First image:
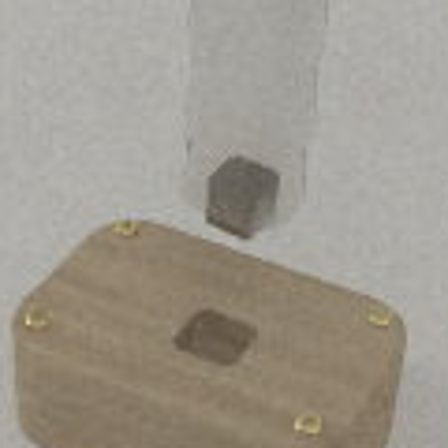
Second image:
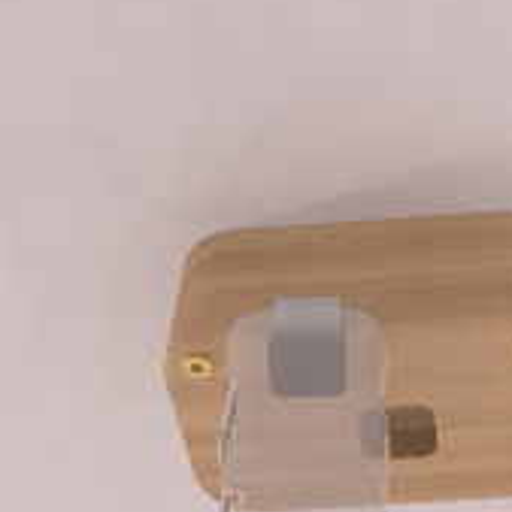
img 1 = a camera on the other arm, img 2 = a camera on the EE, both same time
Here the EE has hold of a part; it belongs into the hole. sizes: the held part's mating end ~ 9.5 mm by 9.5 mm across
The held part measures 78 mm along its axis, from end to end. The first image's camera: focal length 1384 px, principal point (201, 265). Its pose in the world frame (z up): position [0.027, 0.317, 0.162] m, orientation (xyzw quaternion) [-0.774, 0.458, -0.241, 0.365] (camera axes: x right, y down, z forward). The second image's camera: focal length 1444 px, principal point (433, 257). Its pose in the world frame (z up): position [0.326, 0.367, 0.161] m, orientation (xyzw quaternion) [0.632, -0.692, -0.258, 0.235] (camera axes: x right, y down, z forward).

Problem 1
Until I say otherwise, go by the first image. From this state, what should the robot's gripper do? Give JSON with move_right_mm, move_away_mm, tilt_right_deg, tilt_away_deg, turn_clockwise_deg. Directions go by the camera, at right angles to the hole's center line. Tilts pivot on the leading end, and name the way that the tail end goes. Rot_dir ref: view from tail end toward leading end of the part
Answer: {"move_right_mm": -2.7, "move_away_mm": -27.0, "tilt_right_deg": -1, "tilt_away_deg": 4, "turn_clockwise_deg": -5}

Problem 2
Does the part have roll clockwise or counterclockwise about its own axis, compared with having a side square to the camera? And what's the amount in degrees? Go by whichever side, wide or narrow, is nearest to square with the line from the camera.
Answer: clockwise, 29 degrees
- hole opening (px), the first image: (215, 337)
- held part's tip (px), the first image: (240, 218)
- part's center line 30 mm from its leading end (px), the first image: (253, 68)
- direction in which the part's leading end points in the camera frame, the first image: [-0.05, 0.75, 0.66]
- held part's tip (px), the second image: (309, 322)
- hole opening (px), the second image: (397, 432)
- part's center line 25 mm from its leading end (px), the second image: (305, 476)
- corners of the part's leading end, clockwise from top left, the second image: (271, 298), (342, 296), (345, 345), (276, 347)
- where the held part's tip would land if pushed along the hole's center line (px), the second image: (311, 304)
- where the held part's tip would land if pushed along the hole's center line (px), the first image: (239, 234)

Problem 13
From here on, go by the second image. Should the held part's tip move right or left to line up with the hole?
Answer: right

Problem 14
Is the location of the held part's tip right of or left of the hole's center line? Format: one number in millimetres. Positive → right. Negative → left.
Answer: -12.8
